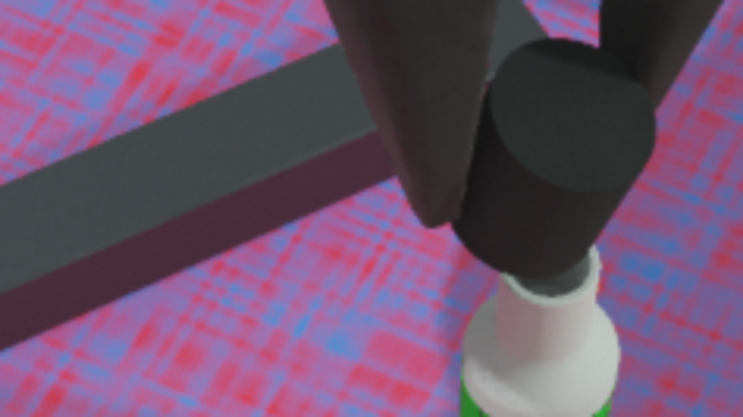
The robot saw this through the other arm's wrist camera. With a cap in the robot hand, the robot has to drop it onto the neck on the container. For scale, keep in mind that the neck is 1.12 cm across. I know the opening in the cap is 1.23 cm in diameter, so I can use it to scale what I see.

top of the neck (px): (549, 262)
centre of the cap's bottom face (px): (520, 208)
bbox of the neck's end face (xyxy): [499, 221, 599, 304]
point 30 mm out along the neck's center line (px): (569, 72)
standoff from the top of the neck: 10.1 mm
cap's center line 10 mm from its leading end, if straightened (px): (524, 144)
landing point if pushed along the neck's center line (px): (515, 265)
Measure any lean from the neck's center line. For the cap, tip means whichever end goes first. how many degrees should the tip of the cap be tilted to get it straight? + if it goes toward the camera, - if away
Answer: +4°
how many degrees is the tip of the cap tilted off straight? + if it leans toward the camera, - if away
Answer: -4°
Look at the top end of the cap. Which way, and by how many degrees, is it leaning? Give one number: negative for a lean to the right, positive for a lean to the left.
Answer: -15°
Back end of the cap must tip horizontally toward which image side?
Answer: Left
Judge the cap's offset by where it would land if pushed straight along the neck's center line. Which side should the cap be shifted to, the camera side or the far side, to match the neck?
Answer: The far side, 0.8 mm.
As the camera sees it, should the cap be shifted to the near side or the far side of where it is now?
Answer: the far side
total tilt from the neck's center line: 16°
